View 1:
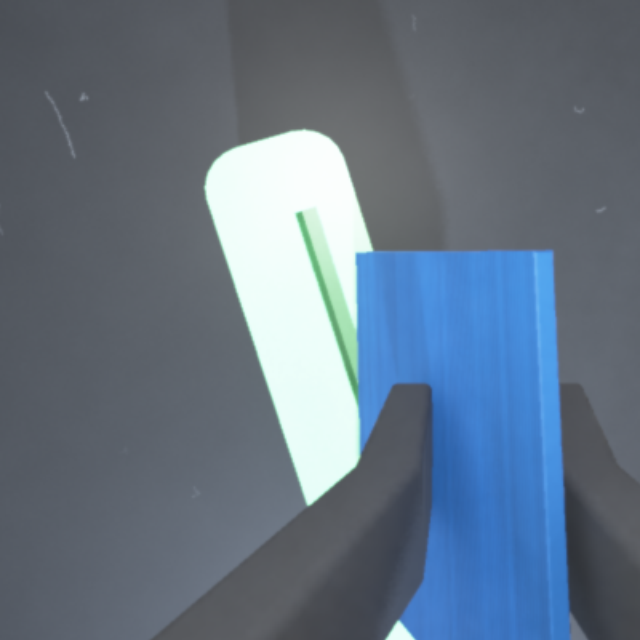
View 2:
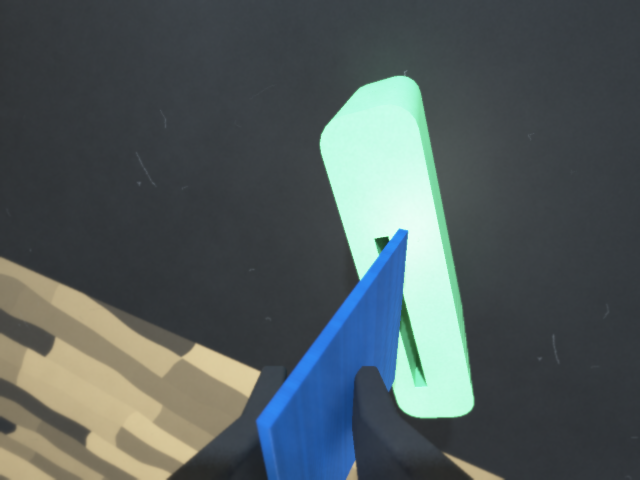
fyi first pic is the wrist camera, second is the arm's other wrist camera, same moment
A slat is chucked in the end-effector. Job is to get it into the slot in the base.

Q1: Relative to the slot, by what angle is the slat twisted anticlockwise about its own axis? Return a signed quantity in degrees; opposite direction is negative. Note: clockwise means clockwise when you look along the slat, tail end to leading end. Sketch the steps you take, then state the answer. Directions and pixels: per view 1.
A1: Across its leading end, its midline runs from x=361, y=251 to x=368, y=574
Matched to the slot, that would run from x=316, y=260 to x=411, y=554
So it's rolled about 17° clockwise
Answer: -17
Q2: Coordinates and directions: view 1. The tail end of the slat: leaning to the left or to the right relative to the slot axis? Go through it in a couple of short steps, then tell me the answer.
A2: Leading end at x=364, y=409
50 mm back along its center line: x=516, y=498
If it were straight, that would be at x=385, y=566
The difference has a component of 141.0 px to the right
At about 9.44 px/mm, that's 141.0 / 9.44 = 14.9 mm
Its tail end leans asin(14.9 / 50) = 17° that way, so its leading end points to the left
Answer: right
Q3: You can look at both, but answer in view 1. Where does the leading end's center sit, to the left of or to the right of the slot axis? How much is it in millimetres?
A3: 1.1 mm right
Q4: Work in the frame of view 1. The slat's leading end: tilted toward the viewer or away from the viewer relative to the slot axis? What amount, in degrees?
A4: 3 deg away
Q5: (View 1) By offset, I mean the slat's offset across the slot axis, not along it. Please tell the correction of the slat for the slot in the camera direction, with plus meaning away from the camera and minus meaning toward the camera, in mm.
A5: -8.0 mm
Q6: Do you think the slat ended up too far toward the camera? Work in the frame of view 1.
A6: No
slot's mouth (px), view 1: x=351, y=354
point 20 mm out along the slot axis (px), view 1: x=355, y=386
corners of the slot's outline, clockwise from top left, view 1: x=294, y=212, x=315, y=206, x=407, y=492, x=387, y=500
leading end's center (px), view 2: x=396, y=312
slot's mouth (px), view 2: x=402, y=319
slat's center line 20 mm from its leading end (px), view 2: x=367, y=364
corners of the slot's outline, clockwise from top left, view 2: x=374, y=239, x=388, y=236, x=427, y=387, x=415, y=387
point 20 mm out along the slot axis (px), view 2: x=399, y=368
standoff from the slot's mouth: 7.4 mm
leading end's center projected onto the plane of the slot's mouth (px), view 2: x=398, y=297
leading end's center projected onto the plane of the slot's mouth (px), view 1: x=363, y=396
